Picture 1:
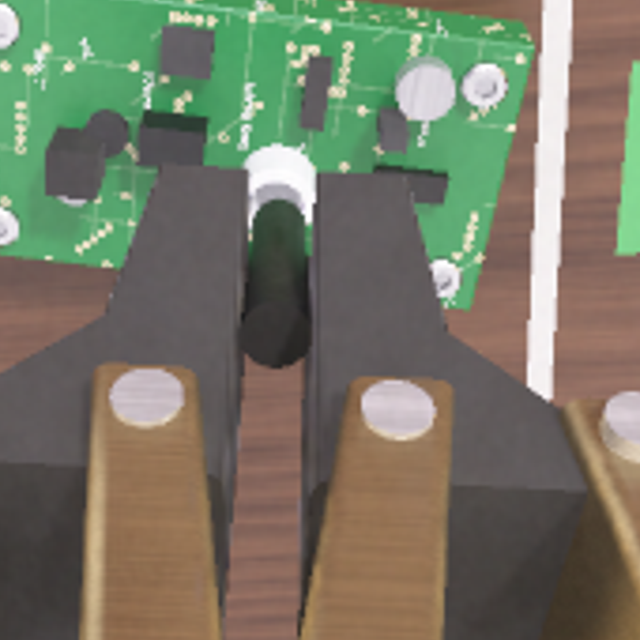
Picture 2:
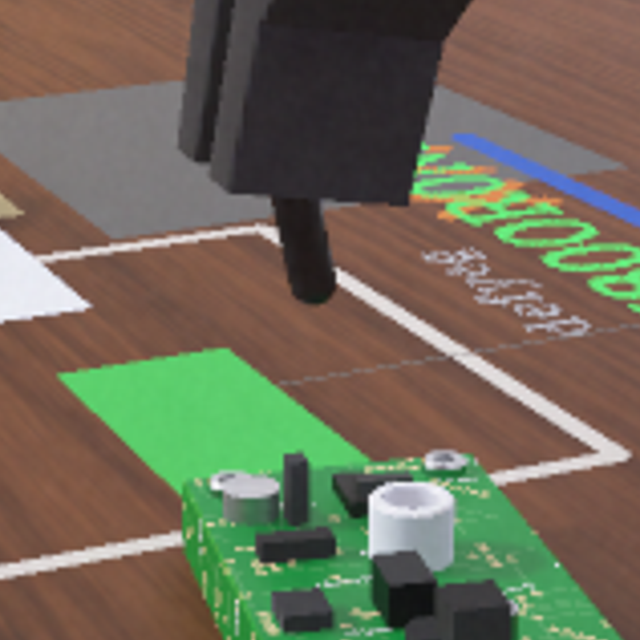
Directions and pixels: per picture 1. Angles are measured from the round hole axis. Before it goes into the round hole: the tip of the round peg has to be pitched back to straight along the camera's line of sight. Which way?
Toward the lens

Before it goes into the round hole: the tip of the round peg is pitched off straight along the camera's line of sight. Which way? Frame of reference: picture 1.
Away from the lens

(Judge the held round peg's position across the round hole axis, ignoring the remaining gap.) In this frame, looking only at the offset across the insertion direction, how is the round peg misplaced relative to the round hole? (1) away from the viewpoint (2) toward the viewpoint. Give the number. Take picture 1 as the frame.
2
